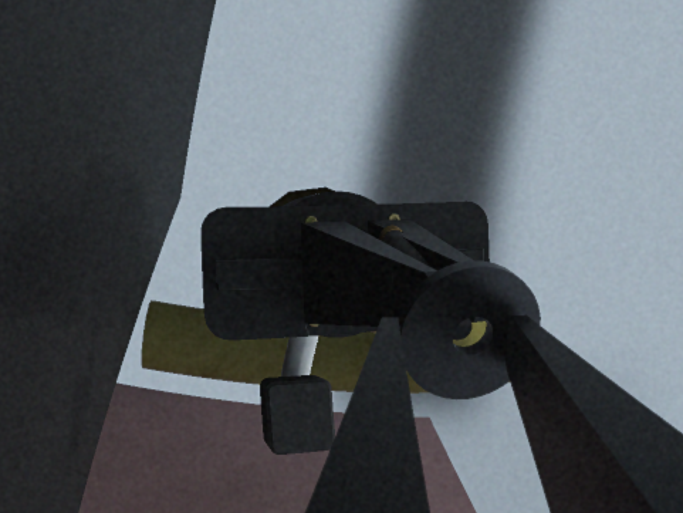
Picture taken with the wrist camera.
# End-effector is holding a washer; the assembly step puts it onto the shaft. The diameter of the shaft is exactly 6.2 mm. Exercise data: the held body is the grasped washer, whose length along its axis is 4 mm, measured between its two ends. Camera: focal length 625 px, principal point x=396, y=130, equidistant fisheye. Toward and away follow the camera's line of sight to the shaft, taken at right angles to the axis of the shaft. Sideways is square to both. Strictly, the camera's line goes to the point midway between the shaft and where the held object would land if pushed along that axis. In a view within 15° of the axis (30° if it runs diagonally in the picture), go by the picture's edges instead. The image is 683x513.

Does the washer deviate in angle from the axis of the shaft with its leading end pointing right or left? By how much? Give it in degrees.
0°
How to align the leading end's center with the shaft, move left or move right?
Left
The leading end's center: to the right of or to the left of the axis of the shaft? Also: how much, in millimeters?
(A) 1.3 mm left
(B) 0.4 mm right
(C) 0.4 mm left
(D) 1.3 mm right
D
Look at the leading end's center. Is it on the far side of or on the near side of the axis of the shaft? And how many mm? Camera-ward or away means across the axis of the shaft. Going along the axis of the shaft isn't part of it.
Near side, 0.2 mm
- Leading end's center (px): x=466, y=328
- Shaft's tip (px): x=459, y=328
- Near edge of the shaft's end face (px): x=452, y=319
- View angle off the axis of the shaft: 31°
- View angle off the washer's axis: 31°
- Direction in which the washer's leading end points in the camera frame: [-0.21, -0.12, 0.97]
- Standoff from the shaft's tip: 2.3 mm
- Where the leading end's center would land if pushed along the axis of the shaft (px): x=463, y=324
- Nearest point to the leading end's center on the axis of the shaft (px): x=462, y=332
